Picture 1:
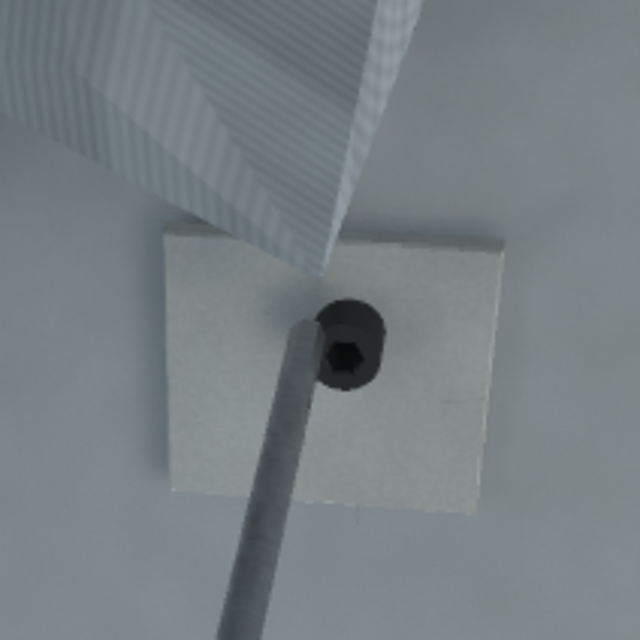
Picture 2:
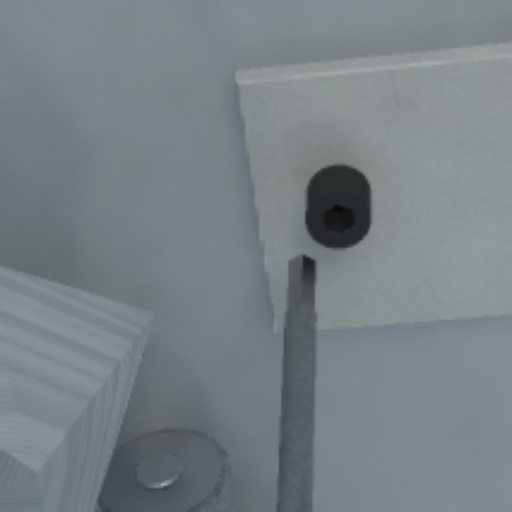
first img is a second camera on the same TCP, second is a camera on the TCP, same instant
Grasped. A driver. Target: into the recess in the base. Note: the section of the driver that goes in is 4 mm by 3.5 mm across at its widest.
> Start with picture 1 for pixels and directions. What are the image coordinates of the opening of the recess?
(344, 358)

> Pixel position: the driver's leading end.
(308, 332)

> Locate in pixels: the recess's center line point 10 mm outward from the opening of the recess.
(334, 406)

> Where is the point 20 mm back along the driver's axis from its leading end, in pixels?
(285, 433)

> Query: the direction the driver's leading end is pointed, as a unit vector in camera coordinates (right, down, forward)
[0.19, -0.68, 0.71]

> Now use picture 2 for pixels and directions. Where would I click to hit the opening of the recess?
(338, 220)

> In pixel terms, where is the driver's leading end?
(302, 266)

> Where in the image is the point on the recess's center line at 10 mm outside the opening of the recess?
(337, 269)

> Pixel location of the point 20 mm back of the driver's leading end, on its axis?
(299, 369)

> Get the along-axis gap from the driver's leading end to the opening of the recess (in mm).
3.5

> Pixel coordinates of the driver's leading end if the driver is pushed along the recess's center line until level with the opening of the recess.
(302, 249)

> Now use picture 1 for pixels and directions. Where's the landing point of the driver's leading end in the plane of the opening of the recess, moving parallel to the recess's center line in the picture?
(311, 316)

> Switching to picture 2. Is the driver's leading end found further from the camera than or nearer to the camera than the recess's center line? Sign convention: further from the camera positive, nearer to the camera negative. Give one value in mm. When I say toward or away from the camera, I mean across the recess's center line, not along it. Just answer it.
4.4

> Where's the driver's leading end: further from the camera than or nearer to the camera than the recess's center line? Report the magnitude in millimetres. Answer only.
4.4 mm further

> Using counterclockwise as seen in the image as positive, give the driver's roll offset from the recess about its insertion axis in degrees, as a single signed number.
-8.0

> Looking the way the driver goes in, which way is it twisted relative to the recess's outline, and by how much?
Clockwise, 8.0°

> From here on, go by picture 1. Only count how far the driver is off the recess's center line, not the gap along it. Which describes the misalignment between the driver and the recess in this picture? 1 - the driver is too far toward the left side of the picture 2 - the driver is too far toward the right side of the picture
1
